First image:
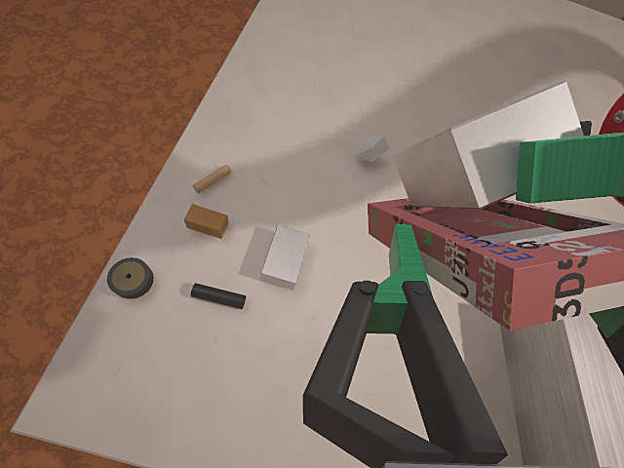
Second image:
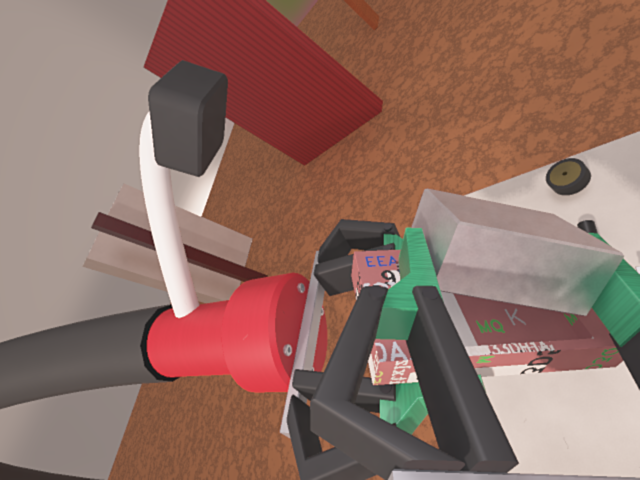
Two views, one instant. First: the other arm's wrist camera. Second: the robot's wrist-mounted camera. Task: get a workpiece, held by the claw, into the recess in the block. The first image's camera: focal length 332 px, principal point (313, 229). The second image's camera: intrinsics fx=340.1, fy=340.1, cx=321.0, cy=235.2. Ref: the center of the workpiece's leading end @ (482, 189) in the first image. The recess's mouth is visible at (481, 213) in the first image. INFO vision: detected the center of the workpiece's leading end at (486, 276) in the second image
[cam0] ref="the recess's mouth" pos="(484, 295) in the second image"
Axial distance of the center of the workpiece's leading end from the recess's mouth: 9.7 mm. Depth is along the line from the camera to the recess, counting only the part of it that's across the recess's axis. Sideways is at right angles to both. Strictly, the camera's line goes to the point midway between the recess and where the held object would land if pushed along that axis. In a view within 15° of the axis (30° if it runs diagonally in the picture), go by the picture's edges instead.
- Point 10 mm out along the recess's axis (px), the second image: (493, 279)
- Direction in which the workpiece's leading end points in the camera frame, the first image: [0.39, 0.92, 0.10]
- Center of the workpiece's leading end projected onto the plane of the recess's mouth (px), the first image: (481, 215)
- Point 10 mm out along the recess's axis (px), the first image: (482, 187)
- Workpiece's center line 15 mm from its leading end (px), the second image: (502, 241)

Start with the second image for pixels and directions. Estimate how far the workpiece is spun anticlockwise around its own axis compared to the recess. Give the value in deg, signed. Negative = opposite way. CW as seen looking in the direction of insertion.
-6.1
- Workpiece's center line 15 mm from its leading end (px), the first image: (468, 151)

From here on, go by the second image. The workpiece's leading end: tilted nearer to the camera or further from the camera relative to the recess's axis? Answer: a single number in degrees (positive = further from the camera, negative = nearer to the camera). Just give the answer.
-19.7

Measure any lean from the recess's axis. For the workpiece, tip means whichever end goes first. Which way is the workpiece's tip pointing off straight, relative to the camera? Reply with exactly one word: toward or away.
toward
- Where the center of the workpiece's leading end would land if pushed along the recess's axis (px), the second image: (477, 292)
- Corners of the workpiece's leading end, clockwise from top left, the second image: (408, 244), (526, 266), (581, 315), (432, 290)
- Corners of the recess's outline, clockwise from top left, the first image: (394, 206), (476, 195), (612, 224), (490, 244)

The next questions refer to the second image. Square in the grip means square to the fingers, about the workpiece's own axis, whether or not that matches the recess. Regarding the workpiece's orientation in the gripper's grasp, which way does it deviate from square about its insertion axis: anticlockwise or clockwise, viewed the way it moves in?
Anticlockwise

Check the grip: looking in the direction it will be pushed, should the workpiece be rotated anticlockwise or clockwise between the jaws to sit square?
It should be rotated clockwise between the jaws.

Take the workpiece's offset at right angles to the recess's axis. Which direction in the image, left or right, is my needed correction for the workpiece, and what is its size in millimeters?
Right, 2.6 mm

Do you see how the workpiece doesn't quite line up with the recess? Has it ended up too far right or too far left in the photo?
It's ended up too far left.

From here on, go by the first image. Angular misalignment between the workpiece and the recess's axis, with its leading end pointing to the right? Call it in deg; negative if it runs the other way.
19.7

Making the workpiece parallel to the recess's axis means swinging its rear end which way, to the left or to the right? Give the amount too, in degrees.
19.7° right
